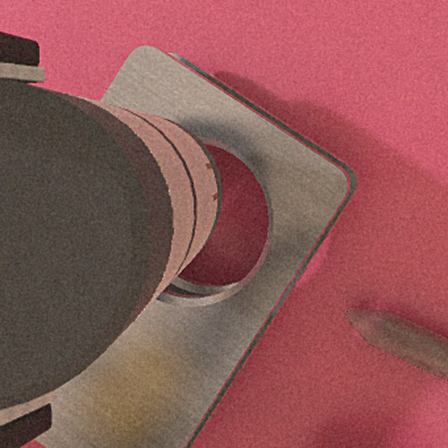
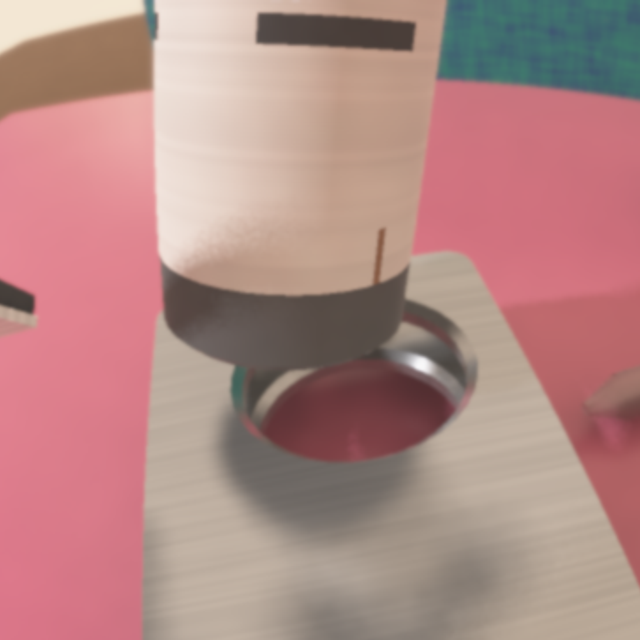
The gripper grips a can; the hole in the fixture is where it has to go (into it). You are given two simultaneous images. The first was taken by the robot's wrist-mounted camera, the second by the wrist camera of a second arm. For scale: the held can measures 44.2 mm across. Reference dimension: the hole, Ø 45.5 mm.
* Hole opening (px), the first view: [189, 221]
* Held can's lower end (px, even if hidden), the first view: [138, 196]
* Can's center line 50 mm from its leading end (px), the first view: [80, 213]
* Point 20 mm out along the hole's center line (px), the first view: [157, 230]
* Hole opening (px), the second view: [352, 366]
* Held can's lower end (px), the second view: [282, 314]
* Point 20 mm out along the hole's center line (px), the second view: [341, 284]
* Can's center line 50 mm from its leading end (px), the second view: [297, 40]
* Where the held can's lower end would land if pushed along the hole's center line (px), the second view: [294, 369]
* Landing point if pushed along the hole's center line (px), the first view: [162, 192]

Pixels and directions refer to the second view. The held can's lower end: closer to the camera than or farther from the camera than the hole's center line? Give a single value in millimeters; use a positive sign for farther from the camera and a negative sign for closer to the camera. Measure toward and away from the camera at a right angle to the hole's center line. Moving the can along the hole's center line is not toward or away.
+2.2

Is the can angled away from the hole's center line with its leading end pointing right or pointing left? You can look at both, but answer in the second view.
Left

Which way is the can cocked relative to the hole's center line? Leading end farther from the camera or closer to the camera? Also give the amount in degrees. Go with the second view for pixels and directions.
Closer, 9°

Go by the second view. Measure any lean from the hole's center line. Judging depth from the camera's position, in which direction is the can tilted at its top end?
Away from the camera's position

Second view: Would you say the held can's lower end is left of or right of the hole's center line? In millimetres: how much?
Left, 11.5 mm

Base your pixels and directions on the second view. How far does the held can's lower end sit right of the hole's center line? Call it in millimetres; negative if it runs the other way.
-11.5
